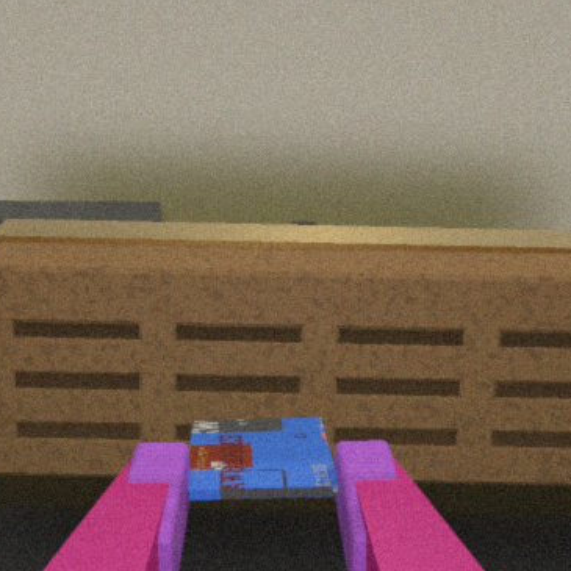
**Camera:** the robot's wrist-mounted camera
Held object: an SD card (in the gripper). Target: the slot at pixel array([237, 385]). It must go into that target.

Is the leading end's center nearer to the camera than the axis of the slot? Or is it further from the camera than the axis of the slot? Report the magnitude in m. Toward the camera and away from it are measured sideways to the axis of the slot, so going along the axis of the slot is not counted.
Further, 0.0015 m
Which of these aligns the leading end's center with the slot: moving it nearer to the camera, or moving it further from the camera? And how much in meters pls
Nearer, 0.0015 m
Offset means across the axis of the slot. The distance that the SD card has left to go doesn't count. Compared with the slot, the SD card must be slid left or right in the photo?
Left
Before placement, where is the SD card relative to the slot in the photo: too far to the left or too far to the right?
It's too far to the right.
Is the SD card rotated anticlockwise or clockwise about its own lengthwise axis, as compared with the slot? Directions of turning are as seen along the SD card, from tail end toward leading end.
Anticlockwise
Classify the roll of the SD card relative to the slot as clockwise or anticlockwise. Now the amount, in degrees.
Anticlockwise, 2°
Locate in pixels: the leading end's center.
[256, 423]
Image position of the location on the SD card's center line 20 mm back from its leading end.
[260, 464]
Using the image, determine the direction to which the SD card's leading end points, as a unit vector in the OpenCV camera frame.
[-0.04, -0.28, 0.96]
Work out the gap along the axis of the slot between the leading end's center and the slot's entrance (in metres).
0.0189 m
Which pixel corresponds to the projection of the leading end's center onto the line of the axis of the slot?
[235, 415]
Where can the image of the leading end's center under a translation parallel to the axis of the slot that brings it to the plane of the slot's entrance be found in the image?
[257, 393]
